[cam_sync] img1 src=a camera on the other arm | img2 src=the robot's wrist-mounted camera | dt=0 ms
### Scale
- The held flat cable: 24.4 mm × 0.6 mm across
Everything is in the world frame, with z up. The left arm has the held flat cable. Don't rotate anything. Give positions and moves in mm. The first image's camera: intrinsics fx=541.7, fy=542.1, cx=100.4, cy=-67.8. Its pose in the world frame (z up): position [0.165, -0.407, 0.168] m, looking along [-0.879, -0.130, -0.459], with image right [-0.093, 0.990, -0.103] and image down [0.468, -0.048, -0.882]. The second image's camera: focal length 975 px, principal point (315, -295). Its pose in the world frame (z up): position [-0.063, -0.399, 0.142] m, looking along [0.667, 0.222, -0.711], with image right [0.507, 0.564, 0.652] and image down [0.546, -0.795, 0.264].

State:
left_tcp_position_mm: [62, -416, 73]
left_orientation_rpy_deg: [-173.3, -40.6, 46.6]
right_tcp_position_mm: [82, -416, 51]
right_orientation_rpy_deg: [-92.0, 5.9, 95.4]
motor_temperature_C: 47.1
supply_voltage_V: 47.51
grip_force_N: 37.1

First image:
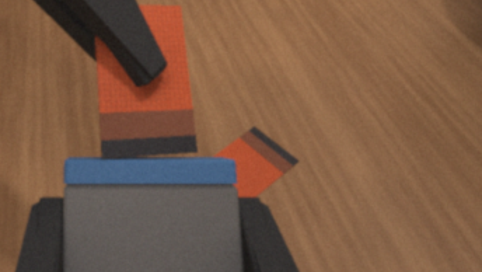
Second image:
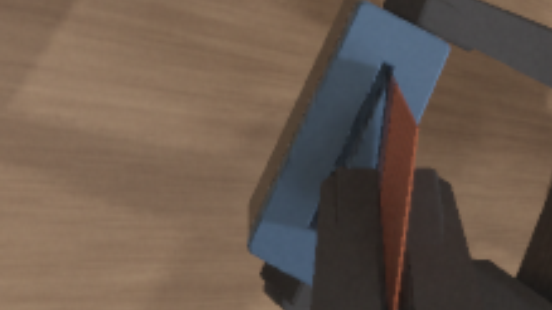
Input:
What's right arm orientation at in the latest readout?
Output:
[-92.0, 5.9, 95.4]

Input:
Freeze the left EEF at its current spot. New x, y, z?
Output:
[62, -416, 73]
